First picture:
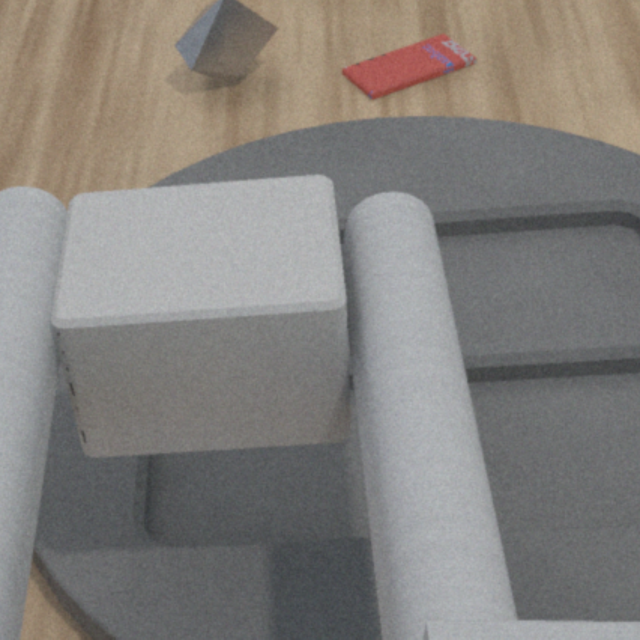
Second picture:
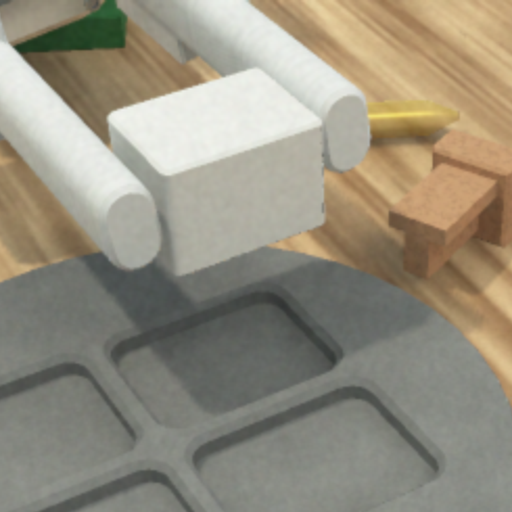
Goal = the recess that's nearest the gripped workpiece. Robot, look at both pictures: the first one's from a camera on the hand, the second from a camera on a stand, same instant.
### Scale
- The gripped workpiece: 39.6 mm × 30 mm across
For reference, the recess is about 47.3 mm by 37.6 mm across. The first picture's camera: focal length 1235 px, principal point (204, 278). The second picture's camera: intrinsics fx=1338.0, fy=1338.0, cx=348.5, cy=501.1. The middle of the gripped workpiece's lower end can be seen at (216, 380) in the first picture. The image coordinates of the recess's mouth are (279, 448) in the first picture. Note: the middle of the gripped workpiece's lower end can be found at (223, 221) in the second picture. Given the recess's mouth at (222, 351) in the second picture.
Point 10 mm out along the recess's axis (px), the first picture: (276, 409)
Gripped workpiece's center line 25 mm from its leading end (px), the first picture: (199, 256)
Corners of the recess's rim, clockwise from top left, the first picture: (152, 380), (404, 365), (428, 527), (140, 542)
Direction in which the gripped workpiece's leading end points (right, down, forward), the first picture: [0.10, 0.76, 0.64]
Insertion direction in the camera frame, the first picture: [0.10, 0.76, 0.64]
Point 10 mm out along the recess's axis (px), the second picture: (219, 318)
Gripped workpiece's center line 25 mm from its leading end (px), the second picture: (214, 126)
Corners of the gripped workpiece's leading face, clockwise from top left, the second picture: (124, 217), (264, 170), (323, 225), (178, 277)
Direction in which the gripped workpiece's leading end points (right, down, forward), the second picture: [0.01, 0.70, 0.72]
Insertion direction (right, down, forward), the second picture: [0.01, 0.70, 0.72]
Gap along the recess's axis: 28.3 mm
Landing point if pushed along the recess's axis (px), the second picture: (232, 317)
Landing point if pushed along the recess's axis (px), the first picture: (233, 498)
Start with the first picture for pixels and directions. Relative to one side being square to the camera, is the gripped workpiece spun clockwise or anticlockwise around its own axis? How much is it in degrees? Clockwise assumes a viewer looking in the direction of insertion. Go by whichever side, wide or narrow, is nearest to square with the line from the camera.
Clockwise, 6°
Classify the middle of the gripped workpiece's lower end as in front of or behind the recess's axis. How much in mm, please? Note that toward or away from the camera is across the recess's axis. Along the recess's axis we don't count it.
In front, 10.0 mm
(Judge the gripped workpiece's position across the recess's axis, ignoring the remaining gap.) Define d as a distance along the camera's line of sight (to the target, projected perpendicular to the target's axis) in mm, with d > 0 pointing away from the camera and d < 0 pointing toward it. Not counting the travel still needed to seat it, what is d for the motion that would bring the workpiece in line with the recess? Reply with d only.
10.0
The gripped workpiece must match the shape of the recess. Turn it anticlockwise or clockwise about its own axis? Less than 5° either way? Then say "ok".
ok
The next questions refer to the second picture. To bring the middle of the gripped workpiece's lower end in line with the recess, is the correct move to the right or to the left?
Left
